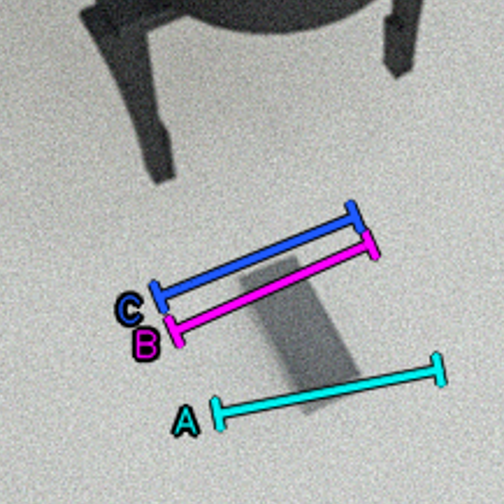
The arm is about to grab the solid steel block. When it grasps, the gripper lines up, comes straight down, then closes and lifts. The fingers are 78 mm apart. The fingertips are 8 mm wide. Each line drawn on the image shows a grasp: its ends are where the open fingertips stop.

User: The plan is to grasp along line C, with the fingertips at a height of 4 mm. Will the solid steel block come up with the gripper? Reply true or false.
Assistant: false
